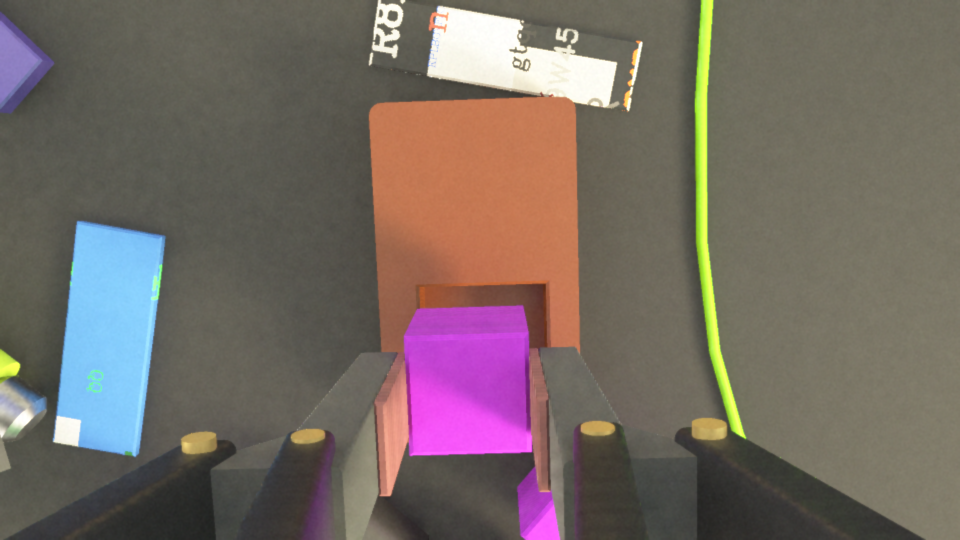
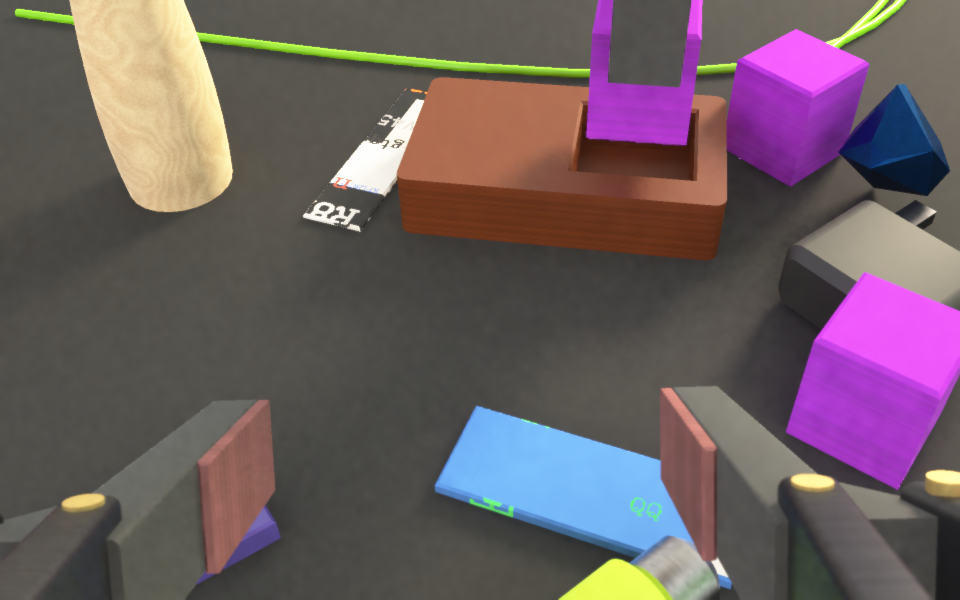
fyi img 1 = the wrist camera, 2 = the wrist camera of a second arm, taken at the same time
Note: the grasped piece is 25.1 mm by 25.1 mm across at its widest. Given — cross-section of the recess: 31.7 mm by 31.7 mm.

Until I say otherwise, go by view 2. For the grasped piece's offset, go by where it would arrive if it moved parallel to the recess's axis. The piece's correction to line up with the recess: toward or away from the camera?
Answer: Away
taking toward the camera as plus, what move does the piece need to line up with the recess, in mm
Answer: -3 mm
